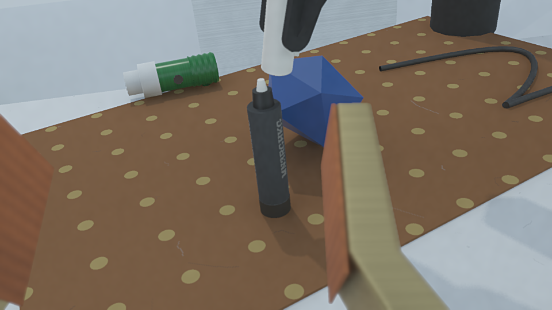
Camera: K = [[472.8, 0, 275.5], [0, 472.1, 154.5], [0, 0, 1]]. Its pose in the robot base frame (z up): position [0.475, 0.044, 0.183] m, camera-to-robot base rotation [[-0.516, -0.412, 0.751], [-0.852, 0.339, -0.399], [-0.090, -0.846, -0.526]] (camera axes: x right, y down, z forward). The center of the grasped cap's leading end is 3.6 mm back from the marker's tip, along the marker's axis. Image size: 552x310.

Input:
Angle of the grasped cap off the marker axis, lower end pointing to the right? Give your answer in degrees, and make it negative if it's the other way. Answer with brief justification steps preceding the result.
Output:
Lower end at (276, 68)
30 mm back along its center line: (282, 13)
If it were straight, that would be at (271, 11)
The difference has a component of 11.0 px to the right
At about 2.03 px/mm, that's 11.0 / 2.03 = 5.4 mm
Its rear end leans asin(5.4 / 30) = 10° that way, so its lower end points to the left
Answer: -10
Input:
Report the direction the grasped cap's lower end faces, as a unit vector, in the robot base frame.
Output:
[0.18, 0.11, -0.98]
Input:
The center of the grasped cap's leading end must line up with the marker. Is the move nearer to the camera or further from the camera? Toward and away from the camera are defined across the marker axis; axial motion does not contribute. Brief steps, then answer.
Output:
Lower end at (276, 68), marker at (260, 79)
Gap along the axis ≈ 3.6 mm
Pushed straight on, it lands at (277, 75)
Its miss has a component of 2.8 px further from the camera
Scale that way ≈ 0.73 px/mm
Offset = 2.8 / 0.73 = 3.8 mm
Answer: Nearer
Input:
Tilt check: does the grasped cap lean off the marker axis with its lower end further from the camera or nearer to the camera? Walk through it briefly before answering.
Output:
If it were straight, the grasped cap would be seen about 69° from end-on
It's seen about 63° from end-on
Its rear end leans 69 - 63 = 6° nearer to the camera, so its lower end points further from the camera
Answer: Further
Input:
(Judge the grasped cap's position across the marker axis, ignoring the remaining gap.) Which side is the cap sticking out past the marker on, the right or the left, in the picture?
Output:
right
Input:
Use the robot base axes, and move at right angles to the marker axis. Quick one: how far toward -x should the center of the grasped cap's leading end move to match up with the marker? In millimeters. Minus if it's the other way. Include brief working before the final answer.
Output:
Move to the right ≈ -8.9 mm, along [-0.47, -0.88, 0.00]
Move further from the camera ≈ -3.8 mm, along [0.88, -0.47, 0.00]
x: -8.9 × -0.47 + -3.8 × 0.88 = 0.8 mm
Answer: -0.8
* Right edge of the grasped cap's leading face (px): (292, 69)
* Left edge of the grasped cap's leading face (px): (261, 67)
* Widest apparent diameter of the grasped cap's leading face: 31 px
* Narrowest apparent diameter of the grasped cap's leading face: 14 px
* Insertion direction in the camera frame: [0.09, 0.85, 0.53]
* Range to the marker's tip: 25.2 cm
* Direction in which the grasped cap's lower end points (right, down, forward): [-0.10, 0.79, 0.61]
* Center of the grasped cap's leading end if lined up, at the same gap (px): (260, 73)
